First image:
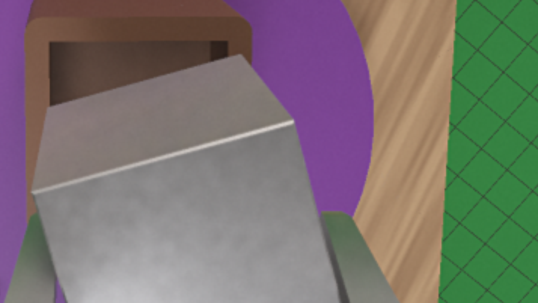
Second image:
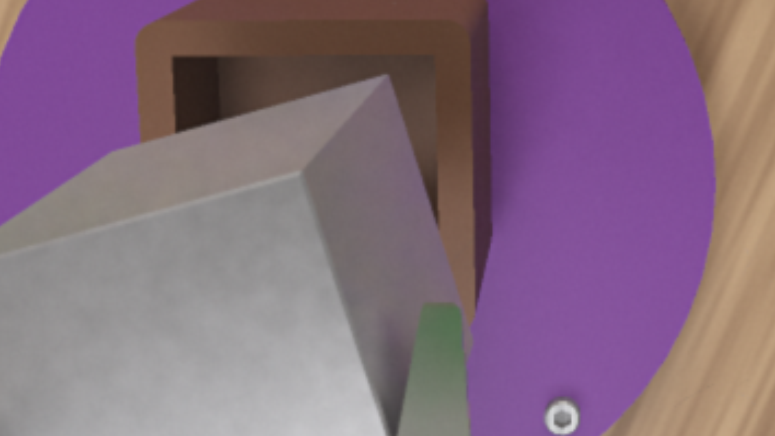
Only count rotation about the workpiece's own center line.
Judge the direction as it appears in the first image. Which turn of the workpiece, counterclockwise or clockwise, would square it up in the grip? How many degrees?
16° clockwise
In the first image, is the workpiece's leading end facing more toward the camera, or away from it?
away
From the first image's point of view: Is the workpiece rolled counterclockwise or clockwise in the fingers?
counterclockwise
